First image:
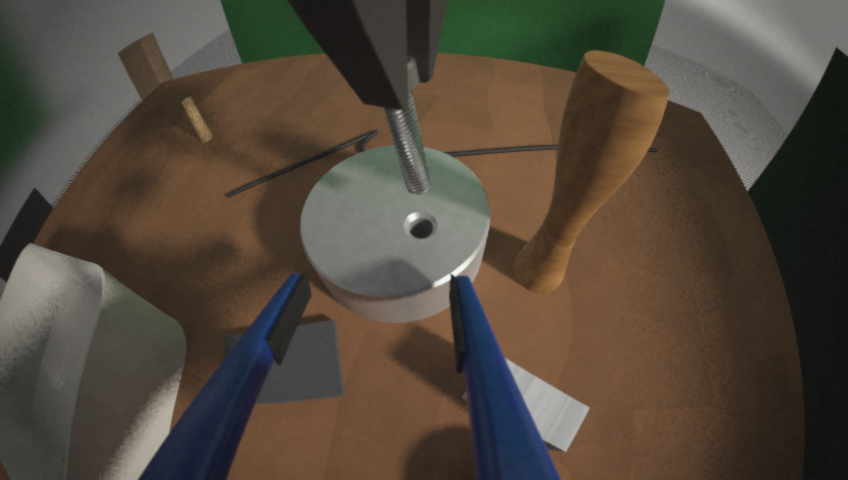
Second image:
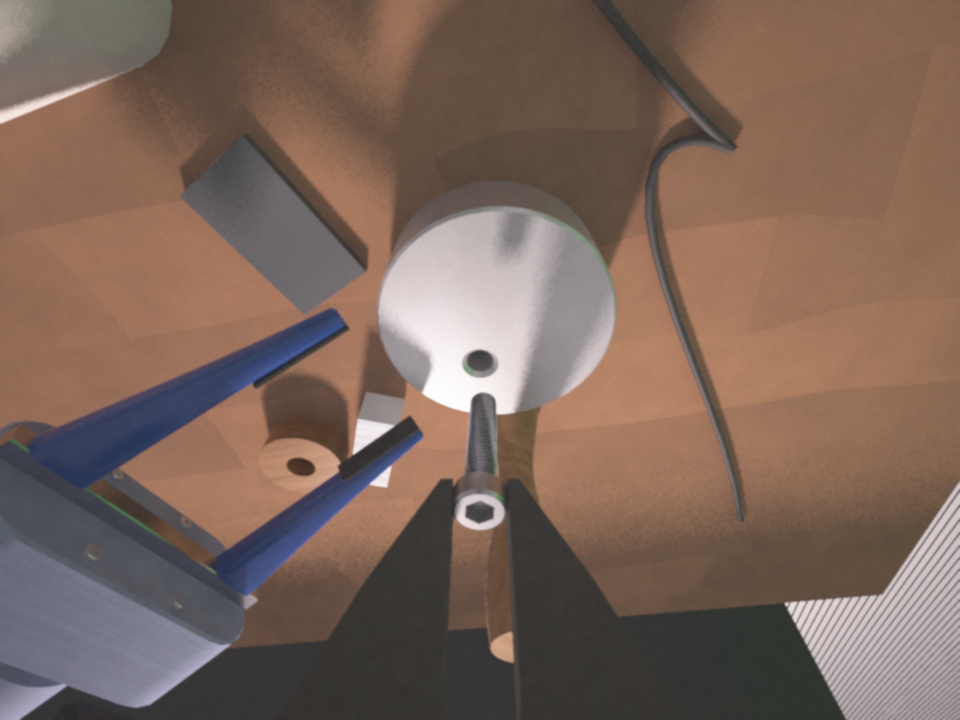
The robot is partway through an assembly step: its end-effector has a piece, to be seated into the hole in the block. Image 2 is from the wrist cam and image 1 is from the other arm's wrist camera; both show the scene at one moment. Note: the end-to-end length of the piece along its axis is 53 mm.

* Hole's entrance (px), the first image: (420, 225)
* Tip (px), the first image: (418, 186)
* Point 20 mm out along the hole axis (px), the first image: (418, 195)
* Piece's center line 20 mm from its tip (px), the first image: (409, 147)
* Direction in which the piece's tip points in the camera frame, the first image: [0.16, 0.57, 0.81]
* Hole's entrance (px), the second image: (480, 363)
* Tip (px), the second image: (483, 402)
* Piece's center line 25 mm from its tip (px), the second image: (481, 446)
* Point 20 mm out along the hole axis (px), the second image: (480, 395)
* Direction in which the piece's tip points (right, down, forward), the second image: [0.03, -0.49, 0.87]
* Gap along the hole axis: 24.2 mm
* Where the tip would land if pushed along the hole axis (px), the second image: (483, 363)
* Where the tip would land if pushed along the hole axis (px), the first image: (421, 223)

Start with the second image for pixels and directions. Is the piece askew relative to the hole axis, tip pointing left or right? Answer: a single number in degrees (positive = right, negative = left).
+1

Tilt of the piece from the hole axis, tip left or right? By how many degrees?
1° right

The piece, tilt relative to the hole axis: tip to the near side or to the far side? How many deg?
7° to the far side

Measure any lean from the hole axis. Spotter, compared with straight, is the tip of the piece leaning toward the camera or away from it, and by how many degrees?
Away from the camera, 7°

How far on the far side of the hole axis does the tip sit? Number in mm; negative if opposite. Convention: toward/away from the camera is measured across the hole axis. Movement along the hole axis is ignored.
-0.1

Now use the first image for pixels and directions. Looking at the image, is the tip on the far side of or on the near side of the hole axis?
Far side

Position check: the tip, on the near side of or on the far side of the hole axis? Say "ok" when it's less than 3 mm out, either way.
ok
